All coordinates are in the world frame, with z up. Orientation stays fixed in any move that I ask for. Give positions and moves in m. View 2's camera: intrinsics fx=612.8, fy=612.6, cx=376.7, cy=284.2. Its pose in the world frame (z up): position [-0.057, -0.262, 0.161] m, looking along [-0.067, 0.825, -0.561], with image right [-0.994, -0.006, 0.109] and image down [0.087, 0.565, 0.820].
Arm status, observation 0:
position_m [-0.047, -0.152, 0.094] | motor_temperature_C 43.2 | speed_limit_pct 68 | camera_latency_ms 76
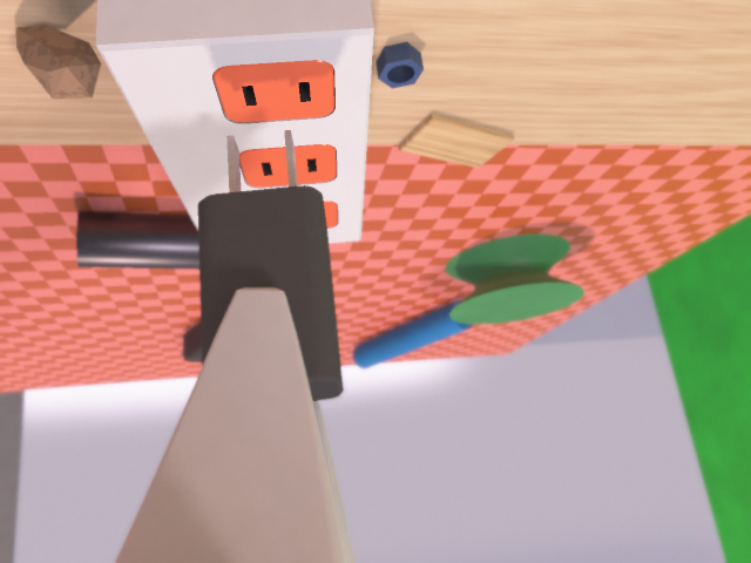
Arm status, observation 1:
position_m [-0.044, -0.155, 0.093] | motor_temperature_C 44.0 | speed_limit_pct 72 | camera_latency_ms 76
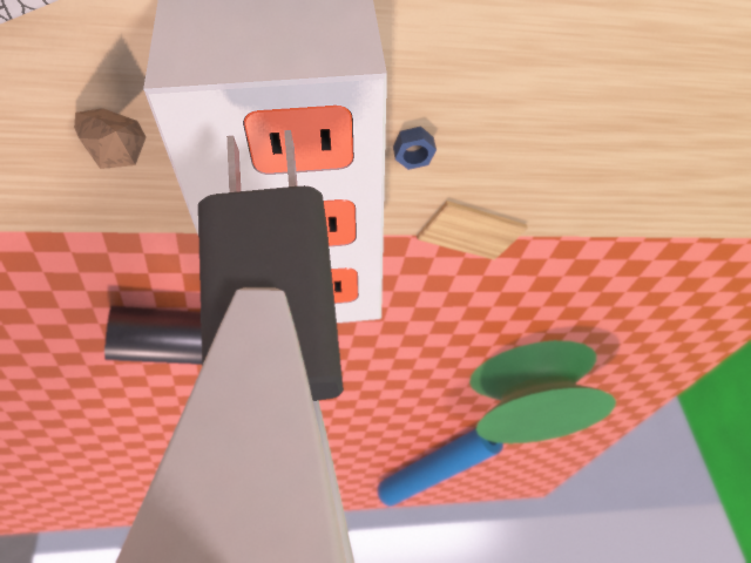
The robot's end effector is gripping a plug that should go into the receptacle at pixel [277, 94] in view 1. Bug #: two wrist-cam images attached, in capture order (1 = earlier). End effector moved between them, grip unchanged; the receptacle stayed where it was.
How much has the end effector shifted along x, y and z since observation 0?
[0.003, -0.003, -0.001]
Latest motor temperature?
44.0 C
